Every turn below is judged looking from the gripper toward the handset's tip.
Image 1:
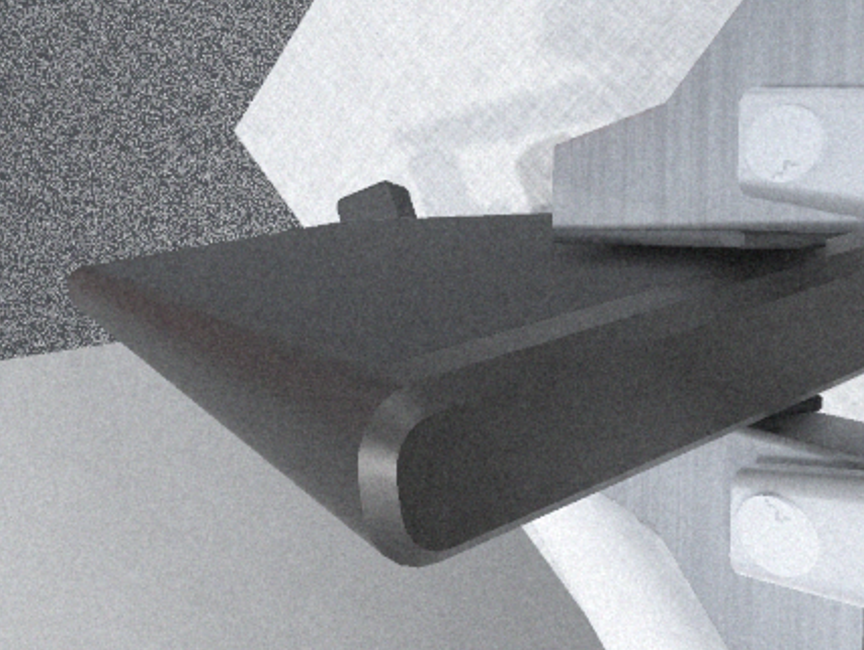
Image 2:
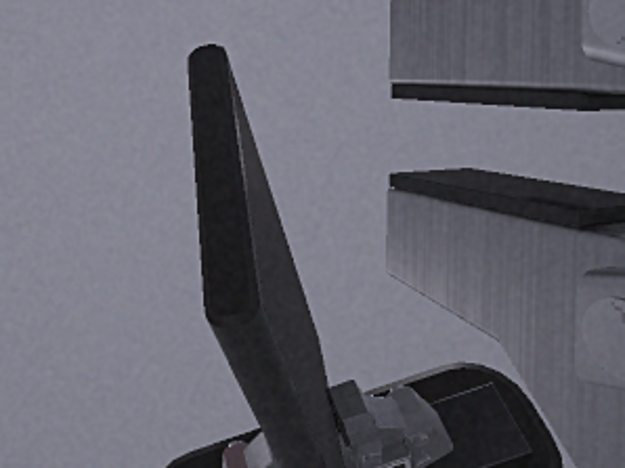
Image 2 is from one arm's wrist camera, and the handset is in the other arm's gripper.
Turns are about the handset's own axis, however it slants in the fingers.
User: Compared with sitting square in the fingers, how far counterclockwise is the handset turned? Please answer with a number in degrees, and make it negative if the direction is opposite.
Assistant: 10
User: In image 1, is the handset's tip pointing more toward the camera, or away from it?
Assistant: Away
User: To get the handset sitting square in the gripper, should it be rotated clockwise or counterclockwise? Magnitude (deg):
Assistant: 10° clockwise
